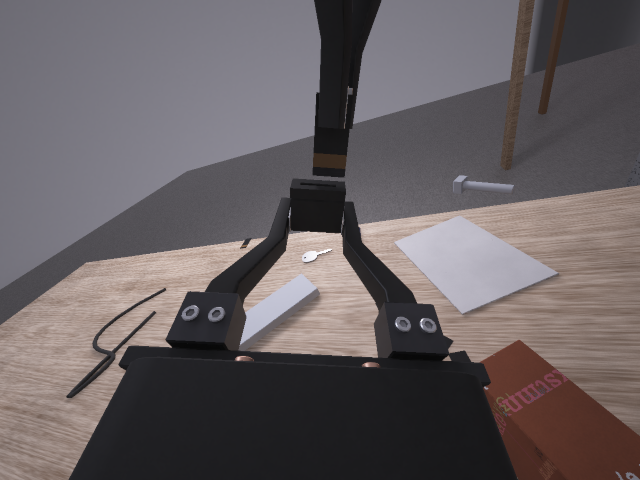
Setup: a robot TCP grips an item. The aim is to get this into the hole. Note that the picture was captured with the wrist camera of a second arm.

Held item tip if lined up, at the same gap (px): (318, 179)
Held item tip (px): (328, 176)
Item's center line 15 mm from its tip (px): (331, 142)
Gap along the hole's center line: 2 mm
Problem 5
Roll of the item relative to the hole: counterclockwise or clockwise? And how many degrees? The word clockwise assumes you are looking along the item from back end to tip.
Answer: Clockwise, 2.0°
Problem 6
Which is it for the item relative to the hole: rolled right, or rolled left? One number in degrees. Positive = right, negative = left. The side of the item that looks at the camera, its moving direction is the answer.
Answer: -2.0
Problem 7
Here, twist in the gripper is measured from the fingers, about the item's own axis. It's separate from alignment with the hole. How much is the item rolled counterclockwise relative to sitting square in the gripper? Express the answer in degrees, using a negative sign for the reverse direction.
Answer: 23.4
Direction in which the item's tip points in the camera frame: [-0.06, 0.90, 0.43]
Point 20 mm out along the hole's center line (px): (321, 139)
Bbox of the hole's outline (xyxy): [300, 182, 336, 186]
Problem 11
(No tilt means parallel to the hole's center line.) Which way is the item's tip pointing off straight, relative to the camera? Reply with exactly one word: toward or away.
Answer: toward
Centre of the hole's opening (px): (318, 184)
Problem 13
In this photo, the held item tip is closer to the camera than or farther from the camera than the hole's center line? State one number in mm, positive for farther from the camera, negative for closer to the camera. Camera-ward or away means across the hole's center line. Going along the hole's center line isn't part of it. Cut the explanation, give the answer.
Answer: 5
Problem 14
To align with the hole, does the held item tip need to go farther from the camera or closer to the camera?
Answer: Closer
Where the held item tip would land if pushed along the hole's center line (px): (328, 181)
